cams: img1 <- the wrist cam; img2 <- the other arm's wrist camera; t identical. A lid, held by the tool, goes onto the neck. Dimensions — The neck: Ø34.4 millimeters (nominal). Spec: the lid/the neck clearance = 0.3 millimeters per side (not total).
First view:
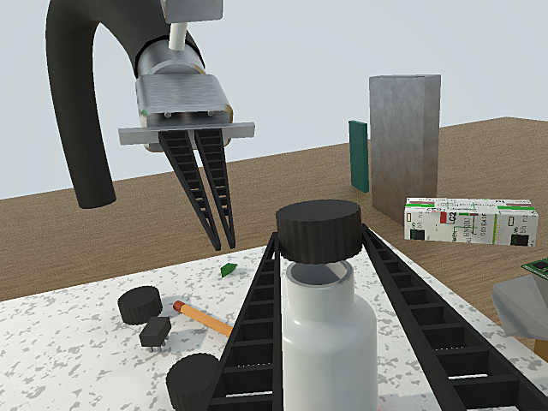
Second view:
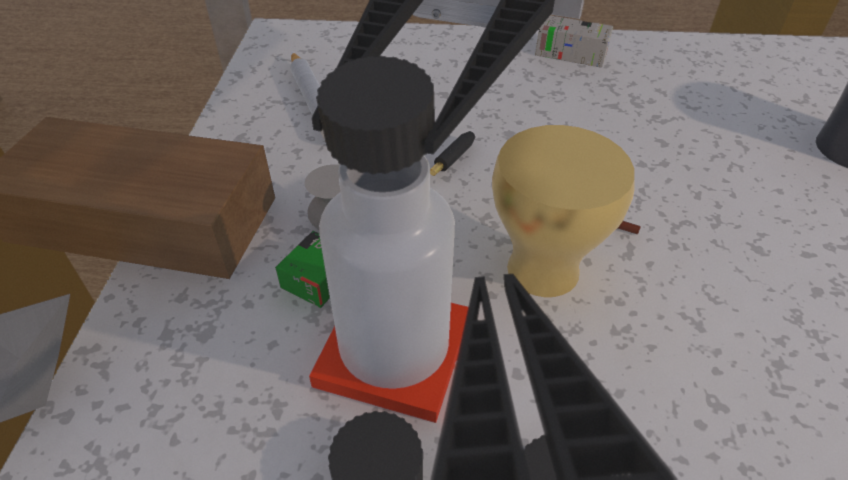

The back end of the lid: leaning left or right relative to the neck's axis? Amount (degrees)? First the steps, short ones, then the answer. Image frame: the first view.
Bottom at (320, 248)
10 mm back along its center line: (318, 228)
If it were straight, that would be at (319, 229)
The difference has a component of 0.1 px left
At about 2.11 px/mm, that's 0.1 / 2.11 = 0.0 mm
Its back end leans asin(0.0 / 10) = 0° that way
=> 0°
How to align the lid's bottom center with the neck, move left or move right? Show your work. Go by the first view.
Bottom at (320, 248), neck at (318, 269)
Gap along the axis ≈ 12.9 mm
Pushed straight on, it lands at (322, 271)
Its miss has a component of 3.7 px right
Scale that way ≈ 2.02 px/mm
Offset = 3.7 / 2.02 = 1.8 mm
=> Left
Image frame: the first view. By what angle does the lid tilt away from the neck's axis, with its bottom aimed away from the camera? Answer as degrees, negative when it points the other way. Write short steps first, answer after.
Bottom at (320, 248)
10 mm back along its center line: (318, 228)
If it were straight, that would be at (319, 229)
The difference has a component of 1.0 px away from the camera
At about 0.85 px/mm, that's 1.0 / 0.85 = 1.2 mm
Its back end leans asin(1.2 / 10) = 7° that way, so its bottom points toward the camera
=> -7
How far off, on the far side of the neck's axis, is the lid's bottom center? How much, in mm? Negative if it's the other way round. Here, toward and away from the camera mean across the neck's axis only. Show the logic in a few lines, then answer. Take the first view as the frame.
The first view: bottom at (320, 248), neck at (318, 269)
The second view: bottom at (380, 134), neck at (384, 167)
Let g be the gap along the axis, d the offset away from the first view's camera, and s the offset to the right in the first view
s ≈ 1.8 mm
In the first view it looks 10.2 mm out along the axis: 0.87 g + 0.5 d = 10.2
In the second view it looks 11.8 mm out along the axis: 0.78 g - 0.56 d + 0.28 s = 11.8
Solving: g = 13.0 mm, d = -2.1 mm
=> -2.1
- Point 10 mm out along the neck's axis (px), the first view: (317, 252)
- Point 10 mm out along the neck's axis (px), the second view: (382, 145)
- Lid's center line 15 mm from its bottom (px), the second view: (376, 101)
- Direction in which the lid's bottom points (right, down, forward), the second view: [0.03, 0.62, 0.78]
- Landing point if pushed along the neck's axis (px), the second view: (382, 163)
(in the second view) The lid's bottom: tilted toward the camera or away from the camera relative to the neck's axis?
Away
